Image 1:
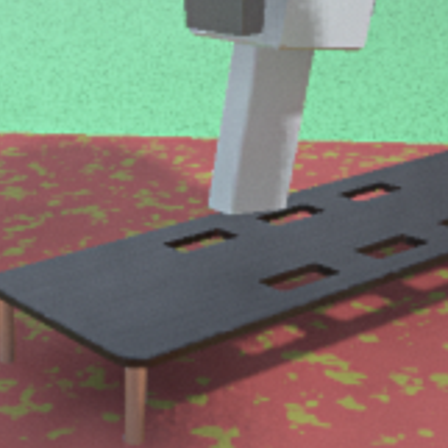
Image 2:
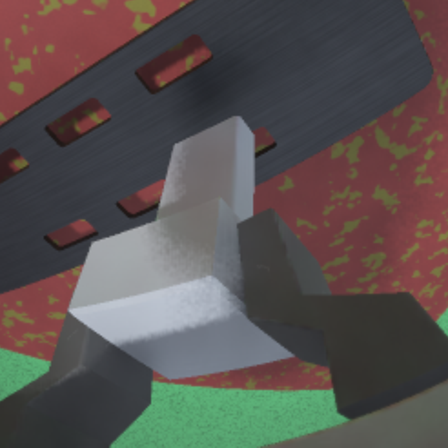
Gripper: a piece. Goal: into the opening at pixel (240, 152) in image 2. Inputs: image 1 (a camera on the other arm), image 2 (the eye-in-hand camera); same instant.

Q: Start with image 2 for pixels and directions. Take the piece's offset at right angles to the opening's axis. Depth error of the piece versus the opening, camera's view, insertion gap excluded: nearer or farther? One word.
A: nearer
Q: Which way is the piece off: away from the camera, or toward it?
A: toward
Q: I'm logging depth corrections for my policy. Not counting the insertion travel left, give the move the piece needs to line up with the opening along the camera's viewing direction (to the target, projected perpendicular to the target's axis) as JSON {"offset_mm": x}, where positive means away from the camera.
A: {"offset_mm": 15}
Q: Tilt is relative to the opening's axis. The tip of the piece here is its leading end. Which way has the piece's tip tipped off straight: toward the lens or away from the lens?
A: Toward the lens, by 3°.
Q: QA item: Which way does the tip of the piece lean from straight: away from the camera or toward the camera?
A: The tip leans 3° toward the camera.
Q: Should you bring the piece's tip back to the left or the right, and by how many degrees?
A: The left, 6°
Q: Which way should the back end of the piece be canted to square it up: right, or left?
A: It should be canted right.
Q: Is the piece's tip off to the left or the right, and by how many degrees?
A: The right, 6°
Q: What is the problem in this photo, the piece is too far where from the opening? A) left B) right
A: A
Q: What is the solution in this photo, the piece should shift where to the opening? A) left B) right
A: B
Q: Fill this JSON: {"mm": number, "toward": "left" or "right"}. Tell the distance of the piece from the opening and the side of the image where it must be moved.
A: {"mm": 8, "toward": "right"}
